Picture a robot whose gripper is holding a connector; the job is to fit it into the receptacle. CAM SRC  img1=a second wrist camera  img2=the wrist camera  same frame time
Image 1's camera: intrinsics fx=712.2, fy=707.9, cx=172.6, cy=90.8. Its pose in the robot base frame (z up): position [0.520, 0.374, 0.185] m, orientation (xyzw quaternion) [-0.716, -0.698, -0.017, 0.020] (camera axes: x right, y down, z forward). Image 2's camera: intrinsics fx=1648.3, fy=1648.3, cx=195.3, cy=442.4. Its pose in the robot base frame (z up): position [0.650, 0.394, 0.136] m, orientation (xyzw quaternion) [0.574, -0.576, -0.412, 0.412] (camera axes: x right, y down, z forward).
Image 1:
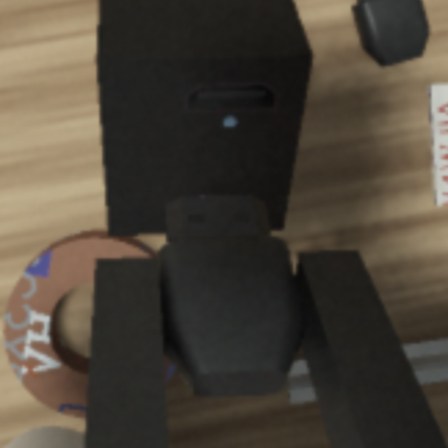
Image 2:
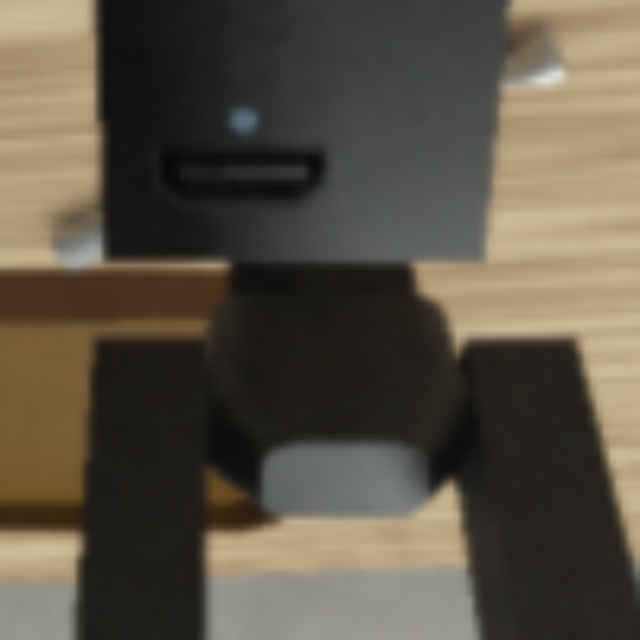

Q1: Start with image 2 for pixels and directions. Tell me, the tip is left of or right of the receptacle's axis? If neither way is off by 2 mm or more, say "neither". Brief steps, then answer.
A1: Tip at (318, 289), receptacle at (242, 176)
Gap along the axis ≈ 23.1 mm
Pushed straight in, it lands at (301, 170)
Its miss has a component of 59.4 px right
Scale that way ≈ 11.44 px/mm
Offset = 59.4 / 11.44 = 5.2 mm
Final answer: Right
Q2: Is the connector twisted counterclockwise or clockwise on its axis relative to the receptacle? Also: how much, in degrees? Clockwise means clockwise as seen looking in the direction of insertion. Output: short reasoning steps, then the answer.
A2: Across its tip, its midline runs from (225, 289) to (410, 289)
Matched to the receptacle, that would run from (225, 289) to (410, 288)
So it's rolled about 0°
Final answer: 0 degrees
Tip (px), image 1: (214, 205)
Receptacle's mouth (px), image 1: (231, 97)
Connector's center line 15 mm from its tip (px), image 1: (227, 295)
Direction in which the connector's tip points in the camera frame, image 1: [-0.06, -0.63, 0.78]
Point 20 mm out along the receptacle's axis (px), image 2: (248, 277)
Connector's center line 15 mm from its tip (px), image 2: (332, 388)
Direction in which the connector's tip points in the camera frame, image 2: [0.00, -0.53, 0.85]
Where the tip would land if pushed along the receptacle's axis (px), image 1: (200, 100)
